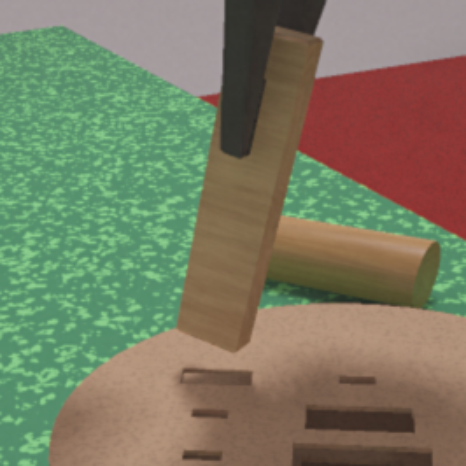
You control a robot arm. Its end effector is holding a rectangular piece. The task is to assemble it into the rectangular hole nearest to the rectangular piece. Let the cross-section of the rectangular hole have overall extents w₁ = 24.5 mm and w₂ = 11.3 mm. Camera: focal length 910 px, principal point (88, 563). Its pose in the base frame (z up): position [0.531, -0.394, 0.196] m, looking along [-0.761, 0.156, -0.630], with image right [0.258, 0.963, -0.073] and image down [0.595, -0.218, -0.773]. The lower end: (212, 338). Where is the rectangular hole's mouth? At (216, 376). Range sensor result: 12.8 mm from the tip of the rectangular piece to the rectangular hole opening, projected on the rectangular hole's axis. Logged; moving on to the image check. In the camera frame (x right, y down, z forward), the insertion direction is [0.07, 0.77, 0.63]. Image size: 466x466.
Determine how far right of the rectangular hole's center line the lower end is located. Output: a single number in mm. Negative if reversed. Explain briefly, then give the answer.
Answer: Lower end at (212, 338), rectangular hole at (216, 376)
Gap along the axis ≈ 12.8 mm
Pushed straight in, it lands at (211, 371)
Its miss has a component of 4.9 px left
Scale that way ≈ 2.82 px/mm
Offset = 4.9 / 2.82 = 1.7 mm
So: -1.7

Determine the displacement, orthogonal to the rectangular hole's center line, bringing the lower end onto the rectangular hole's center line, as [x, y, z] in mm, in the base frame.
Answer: [4.6, 0.0, 0.0]

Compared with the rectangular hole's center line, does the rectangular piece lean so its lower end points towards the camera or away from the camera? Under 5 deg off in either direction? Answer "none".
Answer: none

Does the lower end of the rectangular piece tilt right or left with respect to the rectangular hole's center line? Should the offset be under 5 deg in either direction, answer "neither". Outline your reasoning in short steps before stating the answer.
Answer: Lower end at (212, 338)
50 mm back along its center line: (243, 193)
If it were straight, that would be at (214, 191)
The difference has a component of 29.4 px right
At about 3.2 px/mm, that's 29.4 / 3.2 = 9.2 mm
Its tail end leans asin(9.2 / 50) = 11° that way, so its lower end points left
So: Left

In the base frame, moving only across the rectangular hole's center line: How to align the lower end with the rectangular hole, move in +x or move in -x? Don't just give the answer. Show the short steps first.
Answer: Move right ≈ 1.7 mm, along [0.37, 0.93, 0.00]
Move away from the camera ≈ -4.3 mm, along [-0.93, 0.37, 0.00]
x: 1.7 × 0.37 + -4.3 × -0.93 = 4.6 mm
So: +x

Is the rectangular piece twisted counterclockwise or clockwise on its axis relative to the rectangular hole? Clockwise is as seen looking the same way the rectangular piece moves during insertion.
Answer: Clockwise

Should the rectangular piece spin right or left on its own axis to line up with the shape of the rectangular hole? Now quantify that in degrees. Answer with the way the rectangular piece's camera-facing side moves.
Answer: Right, 24 deg

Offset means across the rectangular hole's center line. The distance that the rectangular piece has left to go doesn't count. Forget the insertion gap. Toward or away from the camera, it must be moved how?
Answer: Toward the camera
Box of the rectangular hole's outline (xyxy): [180, 368, 252, 385]
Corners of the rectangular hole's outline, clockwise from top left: (184, 368), (252, 370), (250, 385), (180, 383)
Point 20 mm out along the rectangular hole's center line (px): (217, 324)
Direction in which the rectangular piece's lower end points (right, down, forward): [-0.11, 0.75, 0.65]
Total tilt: 11 deg
